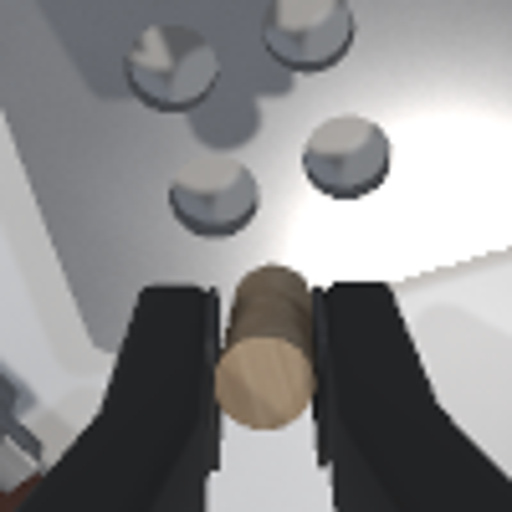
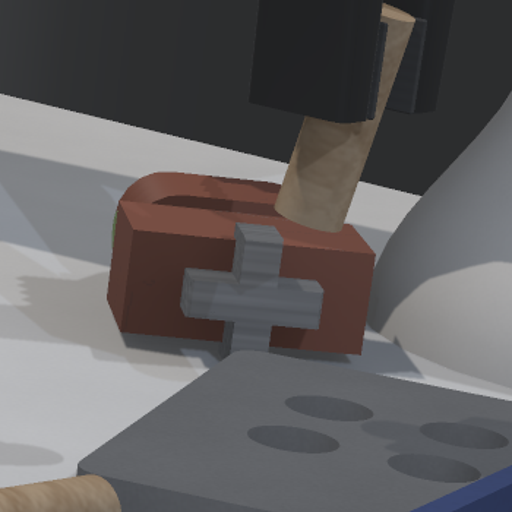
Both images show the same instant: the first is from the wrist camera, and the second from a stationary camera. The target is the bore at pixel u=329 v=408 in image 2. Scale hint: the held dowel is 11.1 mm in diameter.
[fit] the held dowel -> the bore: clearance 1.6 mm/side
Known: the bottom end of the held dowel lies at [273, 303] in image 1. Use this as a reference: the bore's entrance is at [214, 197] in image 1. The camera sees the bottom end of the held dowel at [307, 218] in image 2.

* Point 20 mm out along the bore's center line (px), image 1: [210, 246]
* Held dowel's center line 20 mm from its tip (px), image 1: [268, 345]
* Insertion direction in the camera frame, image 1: [-0.01, -0.21, 0.98]
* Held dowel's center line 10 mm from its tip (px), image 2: [328, 158]
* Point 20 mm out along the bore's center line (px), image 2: [346, 287]
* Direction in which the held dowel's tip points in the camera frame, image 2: [-0.31, 0.91, 0.28]
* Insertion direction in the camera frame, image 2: [-0.13, 0.96, 0.23]
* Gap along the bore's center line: 31 mm
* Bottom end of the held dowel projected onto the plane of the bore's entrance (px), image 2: [280, 410]
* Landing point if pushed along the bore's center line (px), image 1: [269, 218]
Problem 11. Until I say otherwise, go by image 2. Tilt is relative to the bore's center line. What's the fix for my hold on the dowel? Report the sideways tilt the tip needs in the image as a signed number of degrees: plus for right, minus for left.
10.9°
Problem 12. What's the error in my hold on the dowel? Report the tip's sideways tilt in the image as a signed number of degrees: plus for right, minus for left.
-10.9°
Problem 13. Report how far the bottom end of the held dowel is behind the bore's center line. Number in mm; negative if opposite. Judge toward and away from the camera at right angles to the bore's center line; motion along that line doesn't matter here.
-6
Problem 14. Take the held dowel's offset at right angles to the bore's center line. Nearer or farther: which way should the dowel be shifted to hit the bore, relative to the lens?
Farther
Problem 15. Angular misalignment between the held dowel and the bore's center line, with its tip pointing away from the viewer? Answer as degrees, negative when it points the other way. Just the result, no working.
2.9
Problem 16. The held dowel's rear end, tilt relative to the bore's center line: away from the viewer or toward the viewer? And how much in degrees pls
2.9° toward
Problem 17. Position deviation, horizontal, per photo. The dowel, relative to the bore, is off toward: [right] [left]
Left
